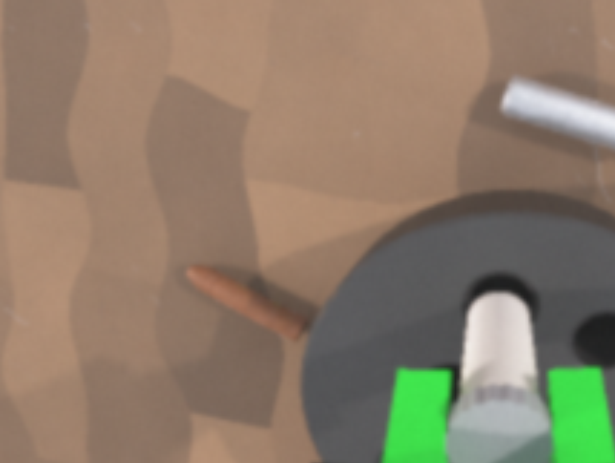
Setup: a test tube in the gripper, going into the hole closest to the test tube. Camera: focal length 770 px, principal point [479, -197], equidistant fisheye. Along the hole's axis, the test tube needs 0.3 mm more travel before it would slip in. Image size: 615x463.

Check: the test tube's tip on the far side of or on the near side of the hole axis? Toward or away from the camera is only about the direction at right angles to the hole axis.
far side
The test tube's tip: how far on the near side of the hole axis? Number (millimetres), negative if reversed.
-3.5
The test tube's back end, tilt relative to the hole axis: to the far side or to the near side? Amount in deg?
far side, 0.8°
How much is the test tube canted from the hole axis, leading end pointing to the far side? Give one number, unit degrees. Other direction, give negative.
-0.8
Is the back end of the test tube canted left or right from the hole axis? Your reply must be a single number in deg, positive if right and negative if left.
+1.4
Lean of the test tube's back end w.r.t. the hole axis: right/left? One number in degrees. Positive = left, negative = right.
-1.4
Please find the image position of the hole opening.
[500, 305]
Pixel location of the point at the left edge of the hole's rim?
[467, 303]
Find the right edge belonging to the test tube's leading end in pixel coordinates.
[525, 319]
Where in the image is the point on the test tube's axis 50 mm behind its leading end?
[499, 396]
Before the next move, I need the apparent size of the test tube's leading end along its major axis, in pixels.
54 px
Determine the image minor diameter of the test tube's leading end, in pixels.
46 px
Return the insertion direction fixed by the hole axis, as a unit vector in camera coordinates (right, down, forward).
[0.05, 0.33, 0.94]
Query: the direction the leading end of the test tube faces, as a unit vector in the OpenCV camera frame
[0.02, 0.31, 0.95]
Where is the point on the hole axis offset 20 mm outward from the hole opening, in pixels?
[499, 330]
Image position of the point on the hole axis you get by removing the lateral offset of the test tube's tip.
[500, 306]
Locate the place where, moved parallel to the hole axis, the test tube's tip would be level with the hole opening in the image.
[498, 317]
